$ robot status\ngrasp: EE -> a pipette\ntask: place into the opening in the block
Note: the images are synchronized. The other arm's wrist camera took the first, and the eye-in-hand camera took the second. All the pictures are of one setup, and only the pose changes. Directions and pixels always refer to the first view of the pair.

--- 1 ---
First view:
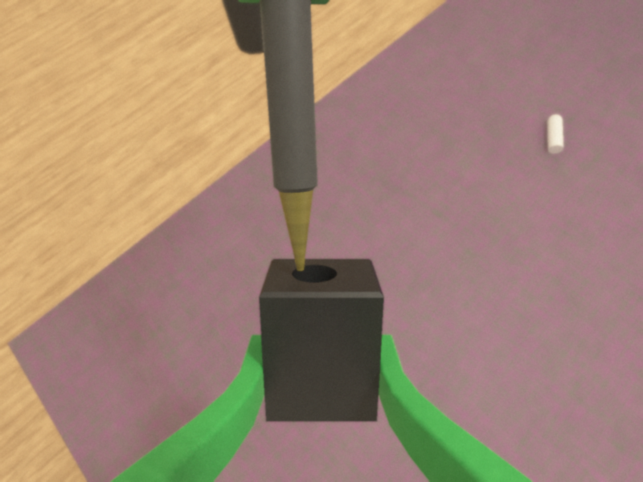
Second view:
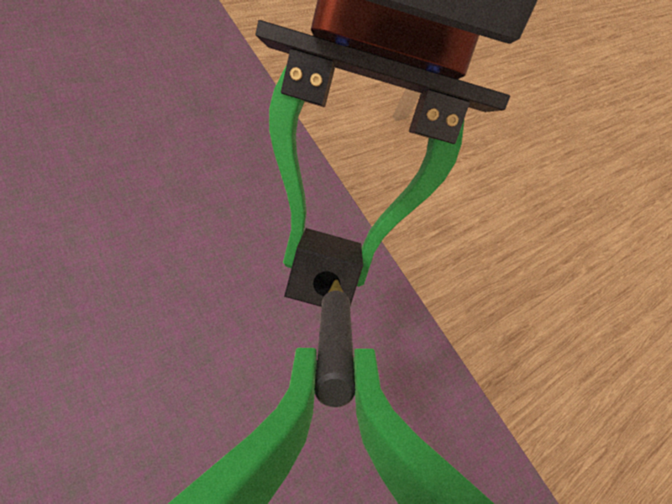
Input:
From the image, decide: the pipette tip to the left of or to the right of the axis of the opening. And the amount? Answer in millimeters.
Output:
3.5 mm left

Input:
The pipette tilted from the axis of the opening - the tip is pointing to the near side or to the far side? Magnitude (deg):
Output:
1° to the near side

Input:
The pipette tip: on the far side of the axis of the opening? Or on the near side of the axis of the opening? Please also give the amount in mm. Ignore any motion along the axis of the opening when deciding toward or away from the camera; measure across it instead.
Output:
2.8 mm to the near side

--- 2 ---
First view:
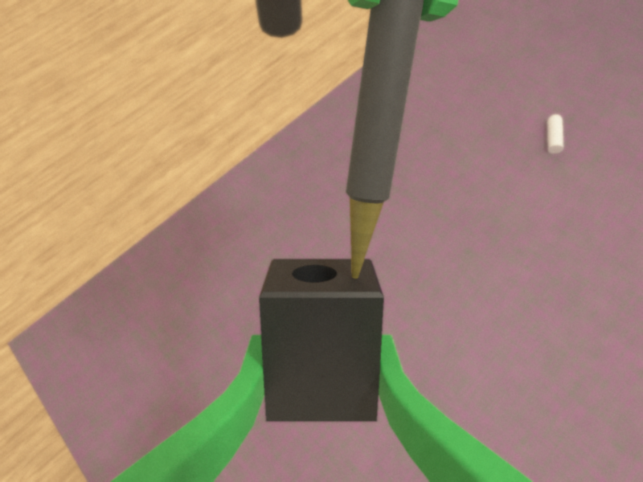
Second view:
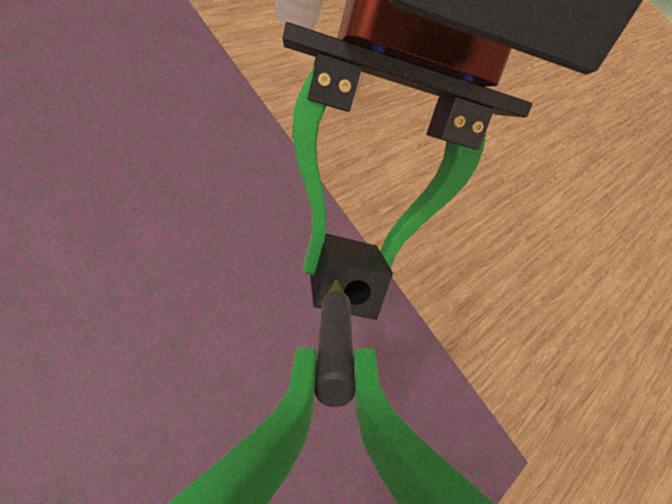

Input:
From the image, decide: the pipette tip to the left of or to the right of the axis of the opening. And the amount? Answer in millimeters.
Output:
10.0 mm right

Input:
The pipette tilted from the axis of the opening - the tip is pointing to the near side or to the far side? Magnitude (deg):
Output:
0°

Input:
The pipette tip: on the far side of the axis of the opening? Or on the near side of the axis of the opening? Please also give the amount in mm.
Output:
2.5 mm to the near side

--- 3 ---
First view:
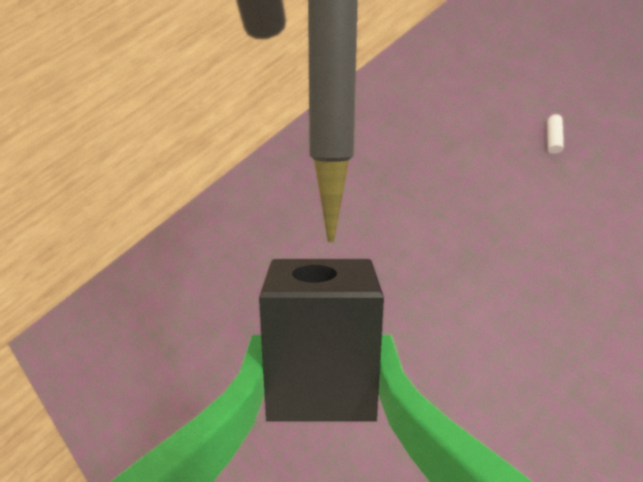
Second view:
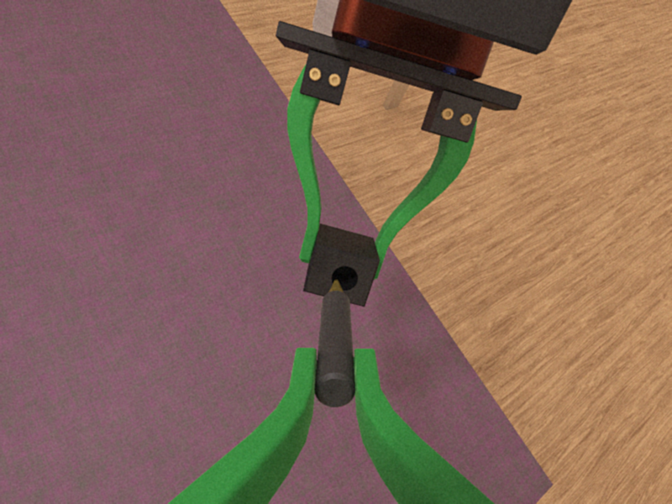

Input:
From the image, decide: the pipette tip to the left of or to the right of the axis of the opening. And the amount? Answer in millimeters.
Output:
4.0 mm right

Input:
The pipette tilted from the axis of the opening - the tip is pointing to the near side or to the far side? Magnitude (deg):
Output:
0°

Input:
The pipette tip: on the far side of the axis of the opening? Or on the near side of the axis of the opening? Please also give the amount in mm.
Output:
1.0 mm to the near side

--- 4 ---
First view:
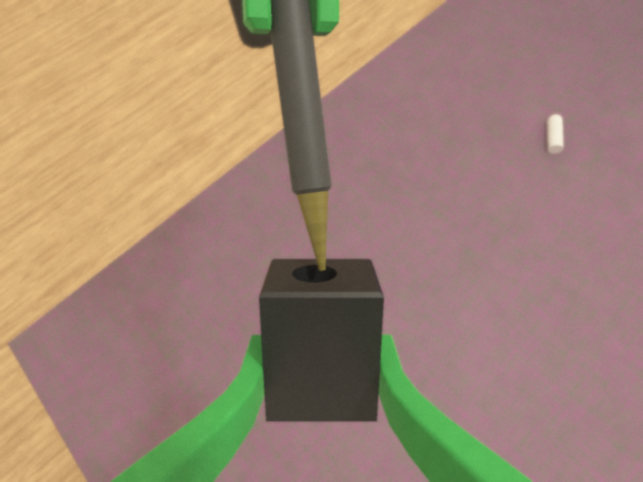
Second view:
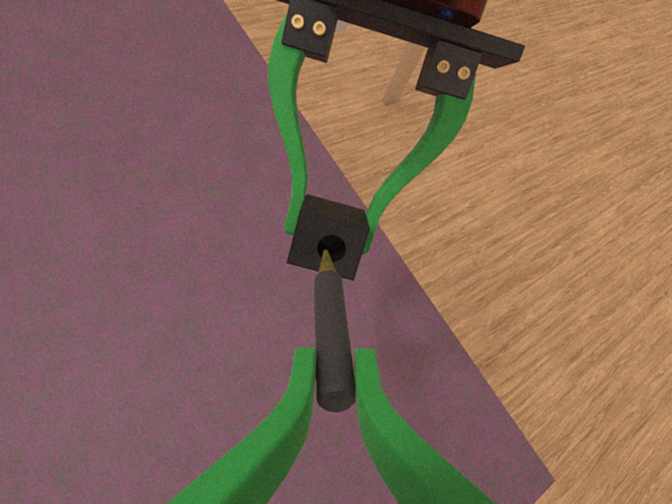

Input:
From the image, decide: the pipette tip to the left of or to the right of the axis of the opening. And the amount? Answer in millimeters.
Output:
2.0 mm right

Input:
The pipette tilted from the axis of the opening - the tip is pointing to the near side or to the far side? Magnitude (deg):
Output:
12° to the near side

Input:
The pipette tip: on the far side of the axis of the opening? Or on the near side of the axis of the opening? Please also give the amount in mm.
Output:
1.6 mm to the far side
